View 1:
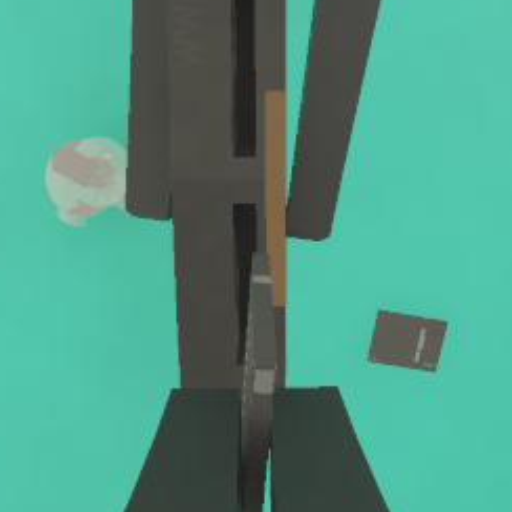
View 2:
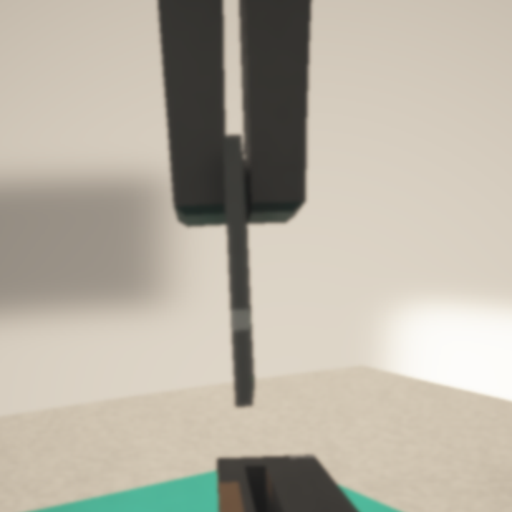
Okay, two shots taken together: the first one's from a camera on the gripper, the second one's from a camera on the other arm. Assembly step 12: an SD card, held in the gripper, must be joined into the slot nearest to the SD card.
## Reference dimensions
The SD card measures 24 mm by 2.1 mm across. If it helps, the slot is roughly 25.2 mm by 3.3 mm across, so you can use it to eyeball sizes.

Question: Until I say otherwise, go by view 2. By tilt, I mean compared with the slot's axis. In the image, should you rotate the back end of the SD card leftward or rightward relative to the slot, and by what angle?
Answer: Rightward, 2°
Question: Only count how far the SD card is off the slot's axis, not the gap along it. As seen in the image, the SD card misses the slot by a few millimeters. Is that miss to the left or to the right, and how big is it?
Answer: To the left, 1.7 mm
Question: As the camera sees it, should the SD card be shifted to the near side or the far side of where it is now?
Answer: the near side
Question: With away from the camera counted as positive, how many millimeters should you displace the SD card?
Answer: -2.9 mm
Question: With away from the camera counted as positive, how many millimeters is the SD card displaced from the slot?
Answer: 2.9 mm
